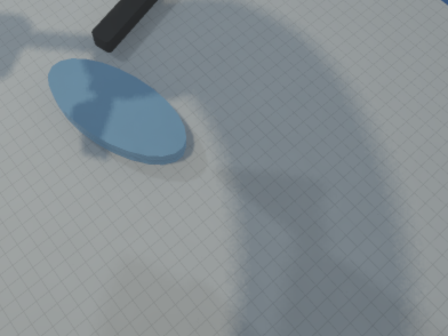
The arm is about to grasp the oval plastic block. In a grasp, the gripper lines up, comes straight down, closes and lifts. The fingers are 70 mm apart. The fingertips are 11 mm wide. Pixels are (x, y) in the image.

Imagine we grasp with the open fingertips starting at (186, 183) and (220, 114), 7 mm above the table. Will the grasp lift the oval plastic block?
No
